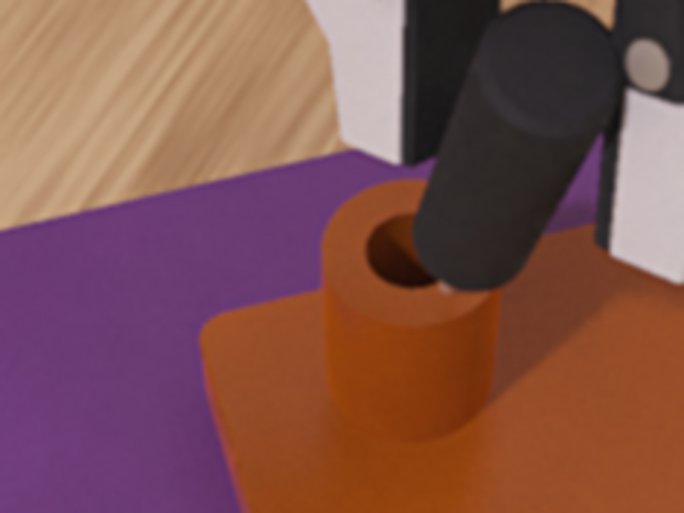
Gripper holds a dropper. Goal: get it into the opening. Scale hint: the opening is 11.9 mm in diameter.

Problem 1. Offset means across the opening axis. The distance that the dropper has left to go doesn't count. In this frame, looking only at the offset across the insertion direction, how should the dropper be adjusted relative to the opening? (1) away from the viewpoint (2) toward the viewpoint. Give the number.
1
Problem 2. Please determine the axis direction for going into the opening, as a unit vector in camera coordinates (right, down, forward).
[0.00, 0.53, 0.85]
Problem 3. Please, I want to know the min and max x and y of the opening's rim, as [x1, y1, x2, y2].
[365, 213, 460, 289]
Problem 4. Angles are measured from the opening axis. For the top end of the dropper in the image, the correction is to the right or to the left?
left
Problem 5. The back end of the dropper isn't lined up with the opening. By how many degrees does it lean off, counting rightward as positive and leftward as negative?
+8°
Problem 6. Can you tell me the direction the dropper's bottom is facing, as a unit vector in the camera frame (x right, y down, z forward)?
[-0.12, 0.25, 0.96]
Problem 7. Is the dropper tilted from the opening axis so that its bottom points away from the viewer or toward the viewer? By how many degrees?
Away, 17°
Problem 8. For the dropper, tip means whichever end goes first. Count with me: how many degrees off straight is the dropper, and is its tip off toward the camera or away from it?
17 degrees, away from the camera.
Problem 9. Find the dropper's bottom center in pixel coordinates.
x=447, y=287
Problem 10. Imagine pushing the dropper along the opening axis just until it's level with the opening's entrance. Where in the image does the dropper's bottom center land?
x=447, y=295
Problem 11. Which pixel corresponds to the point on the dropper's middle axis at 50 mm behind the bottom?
x=526, y=119
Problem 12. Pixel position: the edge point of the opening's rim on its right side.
x=460, y=252
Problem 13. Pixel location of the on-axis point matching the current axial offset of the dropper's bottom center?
x=412, y=242
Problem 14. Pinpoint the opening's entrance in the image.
x=412, y=250
